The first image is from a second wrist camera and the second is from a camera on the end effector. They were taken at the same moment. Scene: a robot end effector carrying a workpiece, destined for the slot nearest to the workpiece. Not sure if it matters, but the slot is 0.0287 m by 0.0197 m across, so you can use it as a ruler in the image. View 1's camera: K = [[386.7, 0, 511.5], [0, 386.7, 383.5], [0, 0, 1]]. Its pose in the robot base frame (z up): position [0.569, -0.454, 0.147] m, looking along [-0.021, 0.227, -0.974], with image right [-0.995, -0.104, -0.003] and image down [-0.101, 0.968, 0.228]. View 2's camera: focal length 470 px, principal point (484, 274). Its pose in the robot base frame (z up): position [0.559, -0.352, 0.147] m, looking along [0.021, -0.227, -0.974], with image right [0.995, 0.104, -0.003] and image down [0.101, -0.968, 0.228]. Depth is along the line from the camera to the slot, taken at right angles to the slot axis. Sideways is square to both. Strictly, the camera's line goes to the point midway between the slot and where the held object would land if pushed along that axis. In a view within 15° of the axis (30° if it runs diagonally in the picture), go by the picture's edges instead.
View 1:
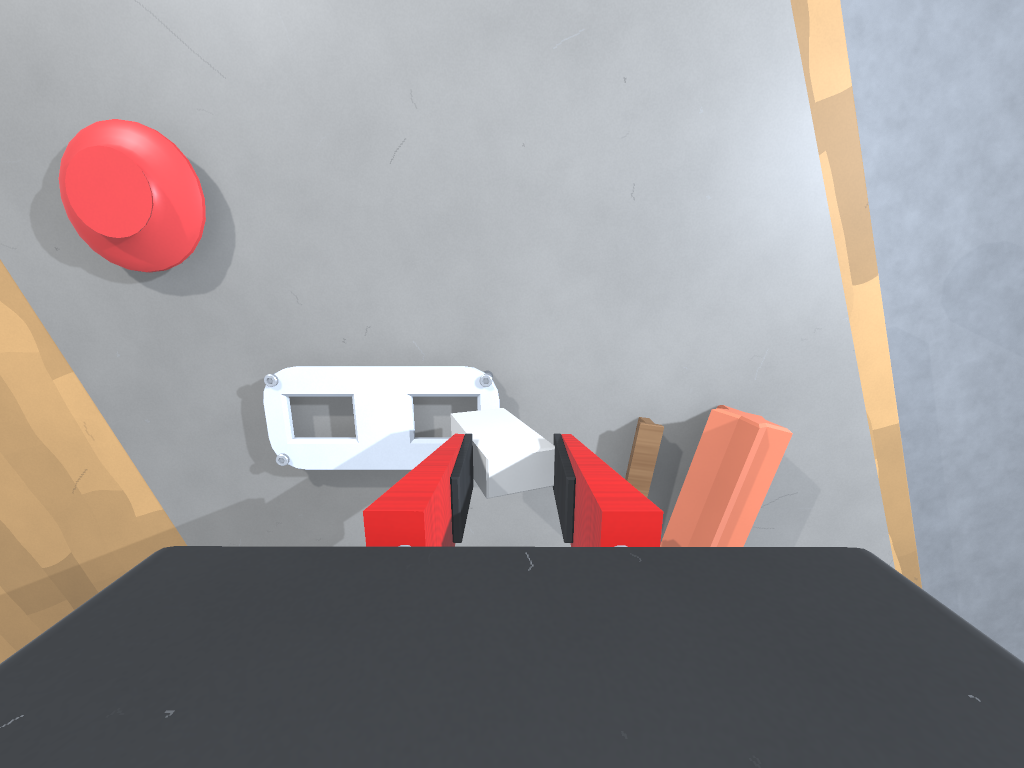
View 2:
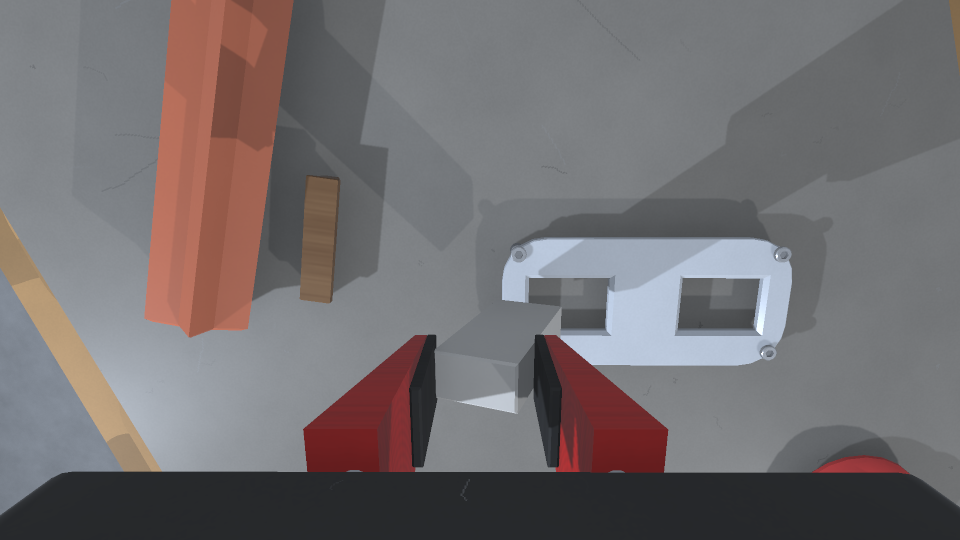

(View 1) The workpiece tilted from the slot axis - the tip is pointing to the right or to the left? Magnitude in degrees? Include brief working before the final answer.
Tip at (477, 425)
30 mm back along its center line: (502, 452)
If it were straight, that would be at (469, 455)
The difference has a component of 29.6 px to the right
At about 3.0 px/mm, that's 29.6 / 3.0 = 9.9 mm
Its rear end leans asin(9.9 / 30) = 19° that way, so its tip points to the left
So: left, 19°
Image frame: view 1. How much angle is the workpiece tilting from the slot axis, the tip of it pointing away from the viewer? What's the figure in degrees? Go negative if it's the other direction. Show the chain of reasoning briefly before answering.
Tip at (477, 425)
30 mm back along its center line: (502, 452)
If it were straight, that would be at (469, 455)
The difference has a component of 13.1 px toward the viewer
At about 2.83 px/mm, that's 13.1 / 2.83 = 4.6 mm
Its rear end leans asin(4.6 / 30) = 9° that way, so its tip points away from the viewer
So: 9
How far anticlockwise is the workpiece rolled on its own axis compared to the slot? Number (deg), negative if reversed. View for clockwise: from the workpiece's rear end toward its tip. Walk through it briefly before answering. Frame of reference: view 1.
Across its tip, its midline runs from (452, 428) to (501, 422)
Matched to the slot, that would run from (452, 428) to (501, 422)
So it's rolled about 0°
So: 0
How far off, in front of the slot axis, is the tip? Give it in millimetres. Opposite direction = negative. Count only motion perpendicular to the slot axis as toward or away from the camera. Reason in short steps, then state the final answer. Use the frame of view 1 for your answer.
View 1: tip at (477, 425), slot at (444, 419)
View 2: tip at (528, 320), slot at (569, 305)
Let g be the gap along the axis, d the offset away from view 1's camera, and s the offset to the right in view 1
s ≈ 13.7 mm
In view 1 it looks -3.8 mm out along the axis: 0.36 g + 0.93 d - 0.1 s = -3.8
In view 2 it looks -2.2 mm out along the axis: 0.34 g - 0.55 d - 0.76 s = -2.2
Solving: g = 12.3 mm, d = -7.4 mm
So: 7.4
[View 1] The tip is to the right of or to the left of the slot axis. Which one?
right
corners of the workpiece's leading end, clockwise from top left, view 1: (451, 414), (501, 409), (501, 435), (452, 442)
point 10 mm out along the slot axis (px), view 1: (440, 426)
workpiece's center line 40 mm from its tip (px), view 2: (484, 370)
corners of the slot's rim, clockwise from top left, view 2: (529, 279), (610, 279), (607, 331), (528, 331)
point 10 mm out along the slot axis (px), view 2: (574, 314)
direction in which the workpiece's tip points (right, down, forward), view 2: [0.37, -0.23, 0.90]
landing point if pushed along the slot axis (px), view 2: (525, 309)
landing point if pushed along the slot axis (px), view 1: (480, 416)
